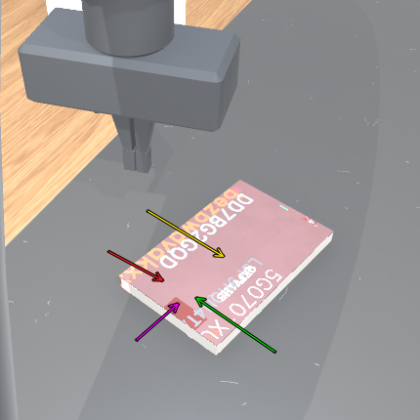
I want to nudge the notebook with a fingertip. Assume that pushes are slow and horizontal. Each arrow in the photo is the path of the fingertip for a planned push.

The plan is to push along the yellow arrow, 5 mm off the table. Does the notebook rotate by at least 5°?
No

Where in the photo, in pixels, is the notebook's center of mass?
(229, 257)

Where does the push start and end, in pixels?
From (148, 211) to (223, 256)
